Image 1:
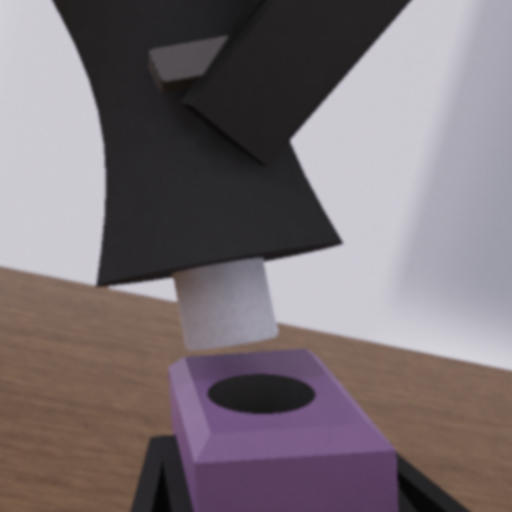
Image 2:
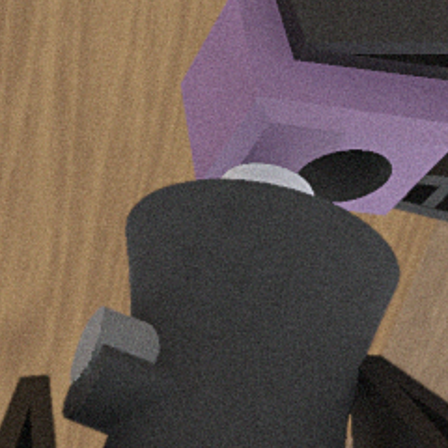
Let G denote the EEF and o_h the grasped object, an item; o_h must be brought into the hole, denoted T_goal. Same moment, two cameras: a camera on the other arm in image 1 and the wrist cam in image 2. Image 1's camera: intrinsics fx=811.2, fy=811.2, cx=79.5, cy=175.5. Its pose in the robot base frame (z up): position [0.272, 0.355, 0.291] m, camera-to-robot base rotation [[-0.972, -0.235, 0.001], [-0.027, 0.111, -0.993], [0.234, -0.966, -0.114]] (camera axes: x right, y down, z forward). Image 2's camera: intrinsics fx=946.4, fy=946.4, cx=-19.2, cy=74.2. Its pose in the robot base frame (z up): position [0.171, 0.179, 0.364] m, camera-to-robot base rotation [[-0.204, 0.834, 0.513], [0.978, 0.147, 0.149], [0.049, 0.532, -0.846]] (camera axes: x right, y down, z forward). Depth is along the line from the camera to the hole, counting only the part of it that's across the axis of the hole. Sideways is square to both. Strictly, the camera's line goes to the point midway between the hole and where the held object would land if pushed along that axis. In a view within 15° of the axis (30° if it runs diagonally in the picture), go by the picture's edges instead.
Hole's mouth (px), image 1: (260,392)
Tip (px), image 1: (232,342)
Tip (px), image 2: (266,190)
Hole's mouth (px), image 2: (342,177)
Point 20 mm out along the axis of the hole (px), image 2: (377,303)
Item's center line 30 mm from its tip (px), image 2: (234,387)
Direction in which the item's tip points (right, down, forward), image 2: [0.31, -0.75, 0.59]
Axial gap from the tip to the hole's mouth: 3 mm
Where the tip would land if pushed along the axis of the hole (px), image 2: (262,172)
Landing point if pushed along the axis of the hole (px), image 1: (233,362)
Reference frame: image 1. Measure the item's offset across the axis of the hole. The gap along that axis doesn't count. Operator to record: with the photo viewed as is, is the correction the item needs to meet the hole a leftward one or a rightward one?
Rightward
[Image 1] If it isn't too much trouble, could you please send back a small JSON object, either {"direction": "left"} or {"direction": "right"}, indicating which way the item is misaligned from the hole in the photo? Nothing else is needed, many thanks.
{"direction": "left"}
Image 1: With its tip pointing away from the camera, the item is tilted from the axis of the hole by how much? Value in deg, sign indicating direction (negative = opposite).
-15
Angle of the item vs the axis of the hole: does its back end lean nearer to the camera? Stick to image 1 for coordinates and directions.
No
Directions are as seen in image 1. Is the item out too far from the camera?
Yes
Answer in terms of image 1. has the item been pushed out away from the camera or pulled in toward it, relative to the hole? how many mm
pushed out away from the camera, 11 mm
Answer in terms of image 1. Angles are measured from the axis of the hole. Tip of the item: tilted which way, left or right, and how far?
8° to the right
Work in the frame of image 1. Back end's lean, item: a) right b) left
b
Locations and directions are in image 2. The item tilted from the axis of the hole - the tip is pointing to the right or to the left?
Right
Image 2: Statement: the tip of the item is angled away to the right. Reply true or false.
true
